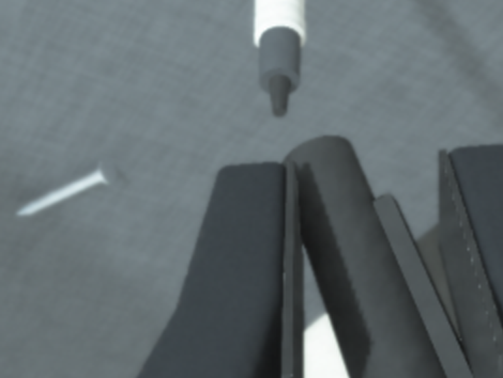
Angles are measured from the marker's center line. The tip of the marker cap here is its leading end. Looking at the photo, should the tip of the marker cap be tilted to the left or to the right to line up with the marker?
To the right.
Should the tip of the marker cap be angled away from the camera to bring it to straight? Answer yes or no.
yes
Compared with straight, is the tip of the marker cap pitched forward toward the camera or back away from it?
The tip is pitched forward toward the camera.
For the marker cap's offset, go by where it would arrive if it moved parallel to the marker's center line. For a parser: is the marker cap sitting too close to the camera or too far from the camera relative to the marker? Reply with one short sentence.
It is too close to the camera.
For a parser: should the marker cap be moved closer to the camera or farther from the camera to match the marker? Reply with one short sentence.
It should be moved farther from the camera.
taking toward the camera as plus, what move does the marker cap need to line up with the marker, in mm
-5.4 mm
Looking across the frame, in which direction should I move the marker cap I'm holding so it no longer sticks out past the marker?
To the left.
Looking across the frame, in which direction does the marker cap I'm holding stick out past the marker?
To the right.
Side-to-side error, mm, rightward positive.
5.1 mm
